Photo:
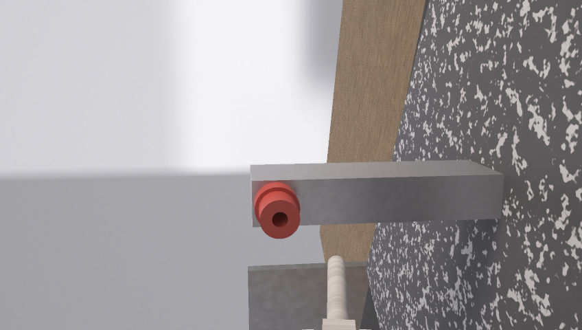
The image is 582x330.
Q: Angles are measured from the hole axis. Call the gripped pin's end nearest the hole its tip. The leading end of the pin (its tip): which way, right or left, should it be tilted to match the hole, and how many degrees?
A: Left, 10°
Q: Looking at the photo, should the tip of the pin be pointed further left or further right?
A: It should be pointed further left.
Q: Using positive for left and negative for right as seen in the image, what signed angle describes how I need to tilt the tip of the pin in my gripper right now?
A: 10°
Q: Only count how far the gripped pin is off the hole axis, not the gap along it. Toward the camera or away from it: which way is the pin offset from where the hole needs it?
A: Away
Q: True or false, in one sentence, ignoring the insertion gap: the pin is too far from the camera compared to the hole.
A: True, it is too far from the camera.
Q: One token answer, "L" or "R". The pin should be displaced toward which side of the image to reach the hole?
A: L
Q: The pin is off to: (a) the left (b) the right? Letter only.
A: b
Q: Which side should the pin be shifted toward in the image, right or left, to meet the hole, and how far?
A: Left, 16 mm
